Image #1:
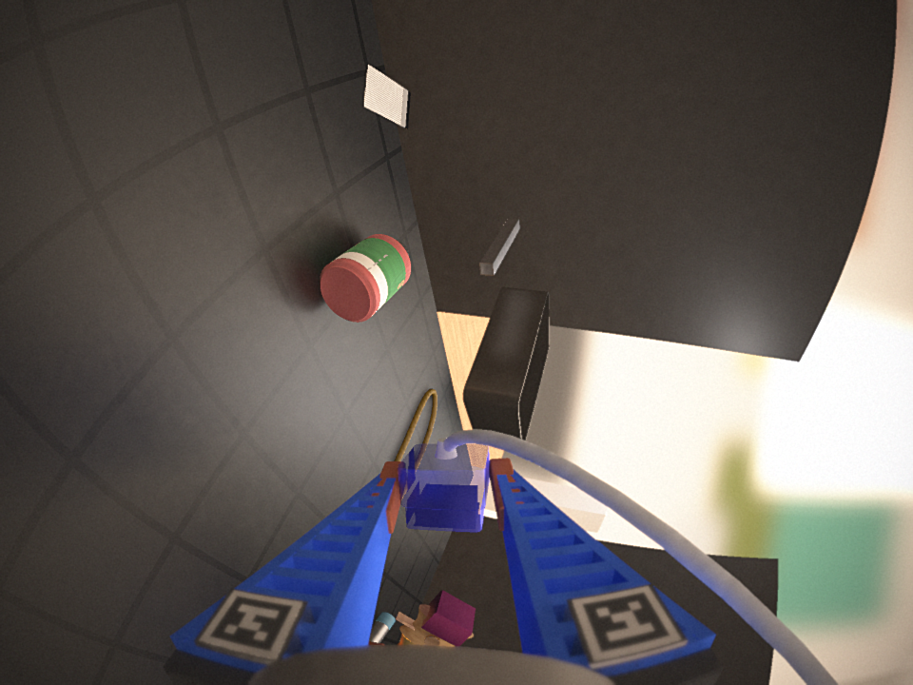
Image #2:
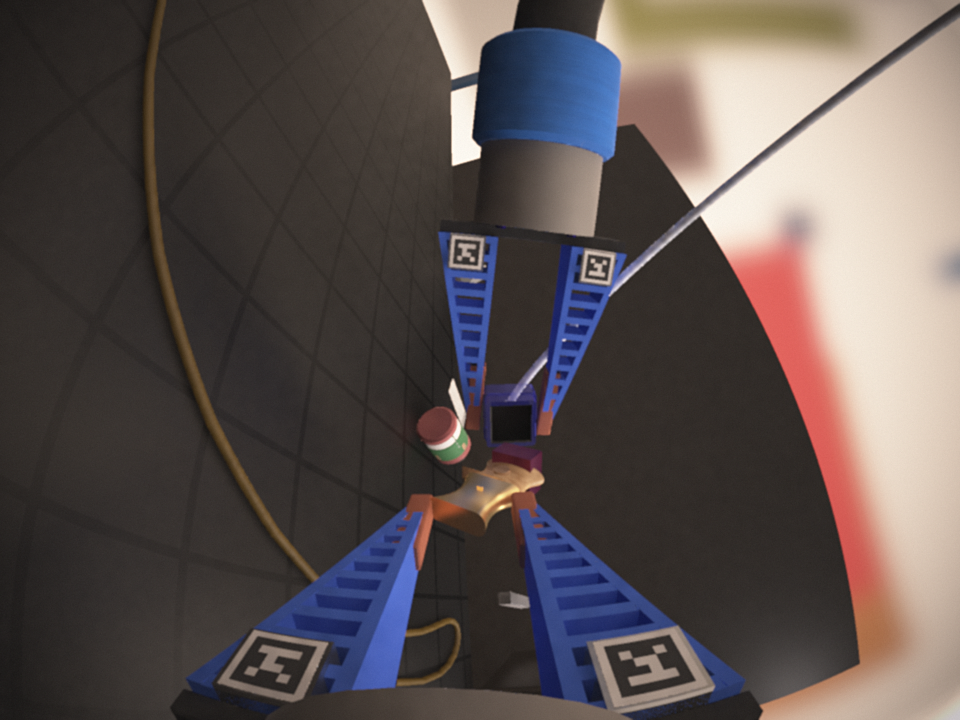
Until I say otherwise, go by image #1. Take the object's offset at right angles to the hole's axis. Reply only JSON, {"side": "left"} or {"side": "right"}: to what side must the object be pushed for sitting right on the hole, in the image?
{"side": "left"}
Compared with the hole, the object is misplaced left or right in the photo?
Right
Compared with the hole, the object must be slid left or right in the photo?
Left
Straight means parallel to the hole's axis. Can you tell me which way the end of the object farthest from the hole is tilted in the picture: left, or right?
Left
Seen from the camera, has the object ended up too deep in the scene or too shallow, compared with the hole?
Too shallow
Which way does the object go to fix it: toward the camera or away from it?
Away from the camera, 2.3 mm.
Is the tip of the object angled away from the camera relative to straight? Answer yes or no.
no
